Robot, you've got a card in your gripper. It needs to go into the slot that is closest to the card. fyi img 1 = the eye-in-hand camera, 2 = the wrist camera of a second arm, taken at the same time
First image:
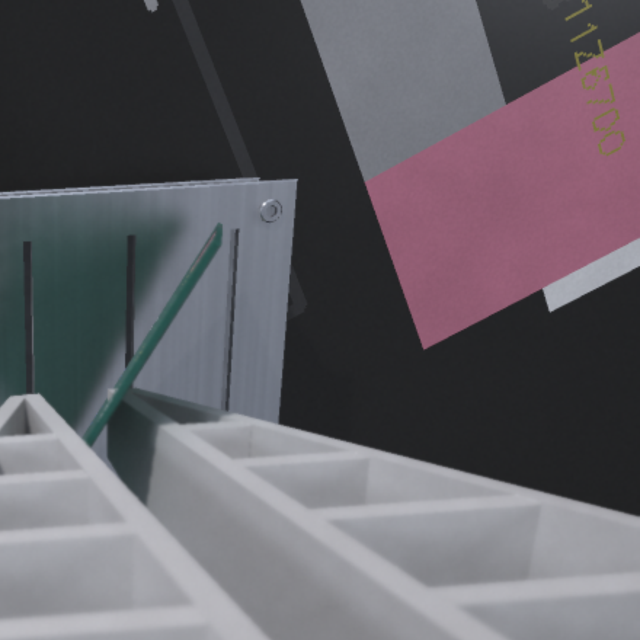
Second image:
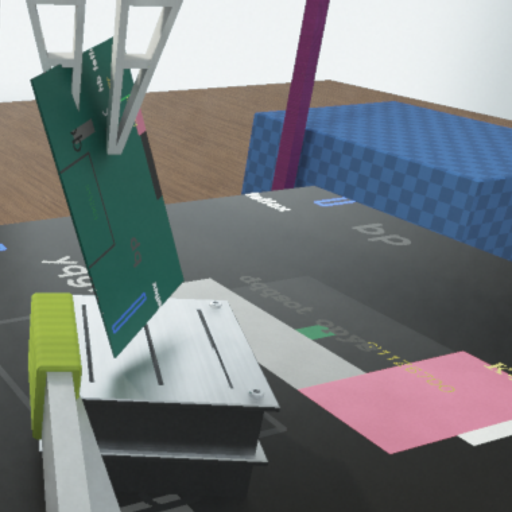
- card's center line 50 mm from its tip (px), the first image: (111, 401)
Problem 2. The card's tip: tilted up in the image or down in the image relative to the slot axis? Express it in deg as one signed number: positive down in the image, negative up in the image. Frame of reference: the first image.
2
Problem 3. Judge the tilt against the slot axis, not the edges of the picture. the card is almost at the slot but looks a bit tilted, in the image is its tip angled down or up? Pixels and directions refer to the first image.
its tip is angled down.
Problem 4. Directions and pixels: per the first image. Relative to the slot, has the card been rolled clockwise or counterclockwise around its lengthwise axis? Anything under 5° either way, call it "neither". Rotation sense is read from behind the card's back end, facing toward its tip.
clockwise
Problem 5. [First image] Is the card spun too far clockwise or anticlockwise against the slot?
clockwise
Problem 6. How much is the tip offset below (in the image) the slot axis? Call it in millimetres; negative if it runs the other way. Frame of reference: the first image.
-6.2
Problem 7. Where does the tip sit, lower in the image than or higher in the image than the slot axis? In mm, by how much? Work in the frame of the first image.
higher, 6.2 mm
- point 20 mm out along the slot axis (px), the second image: (156, 285)
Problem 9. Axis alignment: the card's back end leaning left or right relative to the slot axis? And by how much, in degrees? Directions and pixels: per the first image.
left, 20°
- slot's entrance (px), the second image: (150, 342)
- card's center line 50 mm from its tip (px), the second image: (111, 172)
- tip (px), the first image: (140, 349)
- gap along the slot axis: 6.1 mm
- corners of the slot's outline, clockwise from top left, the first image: (127, 239), (135, 238), (130, 496), (123, 497)
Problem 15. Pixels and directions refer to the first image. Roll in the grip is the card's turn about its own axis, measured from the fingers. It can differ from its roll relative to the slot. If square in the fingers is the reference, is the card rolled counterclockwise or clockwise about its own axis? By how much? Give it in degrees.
clockwise, 32°
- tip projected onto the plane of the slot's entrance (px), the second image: (149, 333)
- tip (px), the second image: (151, 317)
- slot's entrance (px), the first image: (129, 374)
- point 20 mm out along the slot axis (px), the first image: (156, 398)
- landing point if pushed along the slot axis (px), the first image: (132, 343)
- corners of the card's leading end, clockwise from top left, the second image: (180, 283), (182, 283), (118, 356), (115, 356)
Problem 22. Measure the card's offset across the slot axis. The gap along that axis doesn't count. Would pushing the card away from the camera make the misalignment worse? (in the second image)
Yes
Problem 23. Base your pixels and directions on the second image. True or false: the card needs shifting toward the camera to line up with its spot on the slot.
True
